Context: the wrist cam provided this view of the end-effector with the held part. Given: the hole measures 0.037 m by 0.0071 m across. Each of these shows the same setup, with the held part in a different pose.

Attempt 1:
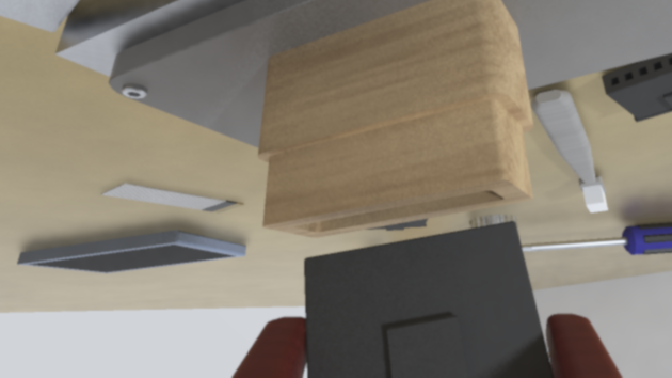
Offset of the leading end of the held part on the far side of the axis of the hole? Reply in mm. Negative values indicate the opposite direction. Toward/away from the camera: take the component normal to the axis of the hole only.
6.4

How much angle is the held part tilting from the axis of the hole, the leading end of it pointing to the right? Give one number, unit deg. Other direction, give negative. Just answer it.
-6

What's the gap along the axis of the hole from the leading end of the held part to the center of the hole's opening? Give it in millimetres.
3.9 mm

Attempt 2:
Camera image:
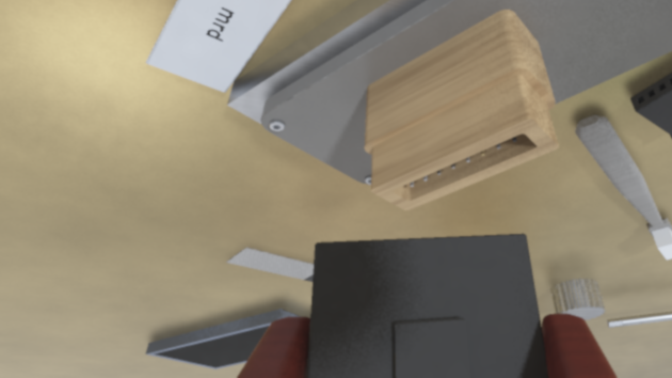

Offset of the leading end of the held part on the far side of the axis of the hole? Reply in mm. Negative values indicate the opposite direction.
-16.6

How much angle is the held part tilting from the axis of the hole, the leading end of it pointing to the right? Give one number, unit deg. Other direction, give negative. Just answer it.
0

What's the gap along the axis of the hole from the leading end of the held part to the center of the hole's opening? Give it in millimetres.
24.2 mm

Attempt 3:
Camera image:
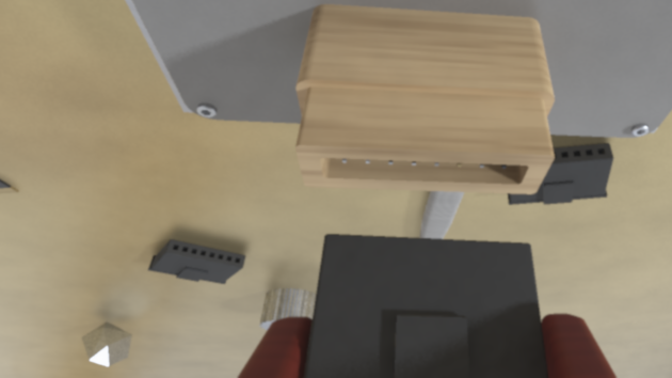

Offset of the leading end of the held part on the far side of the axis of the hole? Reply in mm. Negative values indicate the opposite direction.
7.9

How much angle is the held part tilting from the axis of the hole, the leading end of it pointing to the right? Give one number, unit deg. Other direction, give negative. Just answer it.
0

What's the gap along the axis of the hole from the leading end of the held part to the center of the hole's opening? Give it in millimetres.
10.5 mm

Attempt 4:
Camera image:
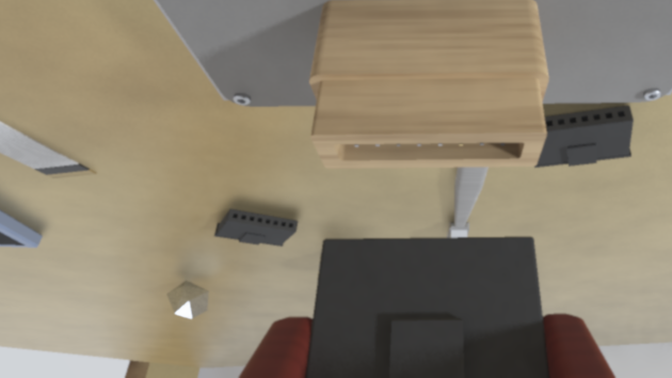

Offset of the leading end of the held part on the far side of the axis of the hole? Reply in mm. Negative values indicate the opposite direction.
0.0

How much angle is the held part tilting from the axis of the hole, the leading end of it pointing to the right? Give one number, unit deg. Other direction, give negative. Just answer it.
0

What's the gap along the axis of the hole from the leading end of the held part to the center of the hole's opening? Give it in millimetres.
18.1 mm

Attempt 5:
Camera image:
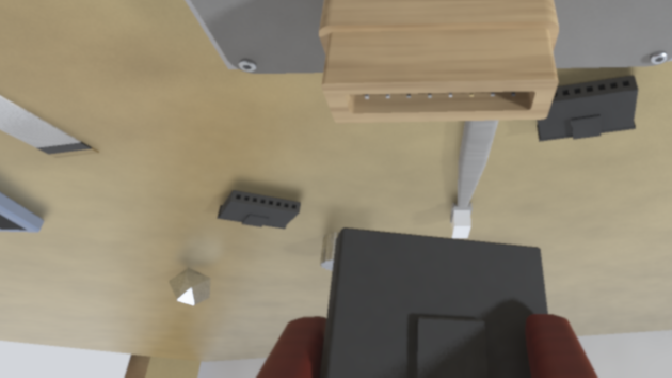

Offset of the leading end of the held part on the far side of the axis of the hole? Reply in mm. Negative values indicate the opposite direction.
5.5

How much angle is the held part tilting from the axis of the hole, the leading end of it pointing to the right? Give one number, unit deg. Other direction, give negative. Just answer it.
1

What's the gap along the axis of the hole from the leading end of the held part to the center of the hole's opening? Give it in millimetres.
26.0 mm

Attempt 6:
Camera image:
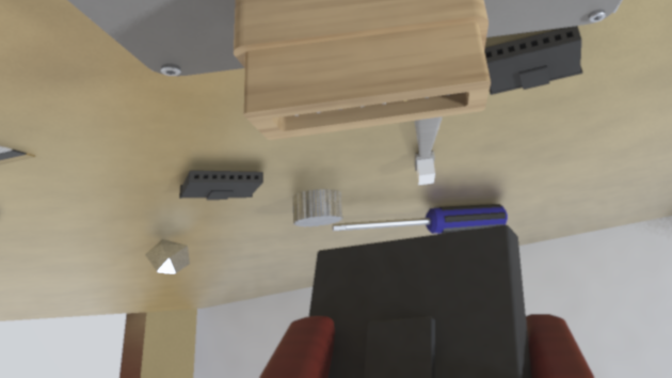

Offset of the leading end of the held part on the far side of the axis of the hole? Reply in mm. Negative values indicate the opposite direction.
3.2

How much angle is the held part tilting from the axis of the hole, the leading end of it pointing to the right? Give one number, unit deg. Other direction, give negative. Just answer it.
9

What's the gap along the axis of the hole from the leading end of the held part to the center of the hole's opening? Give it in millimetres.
24.7 mm

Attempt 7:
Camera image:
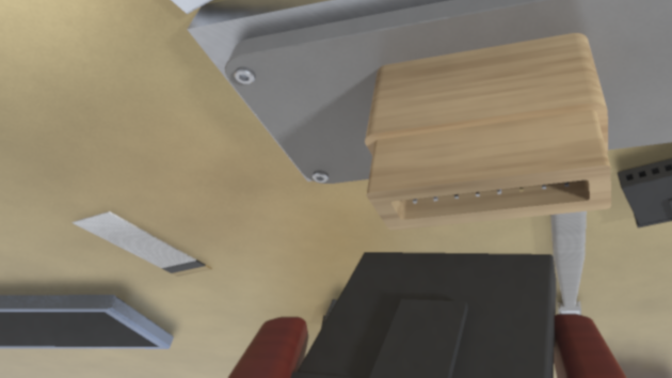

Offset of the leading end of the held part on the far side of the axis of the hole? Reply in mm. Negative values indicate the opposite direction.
8.0

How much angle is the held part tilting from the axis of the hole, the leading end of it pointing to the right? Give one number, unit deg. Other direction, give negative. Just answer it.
11

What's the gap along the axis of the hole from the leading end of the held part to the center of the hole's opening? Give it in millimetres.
9.1 mm
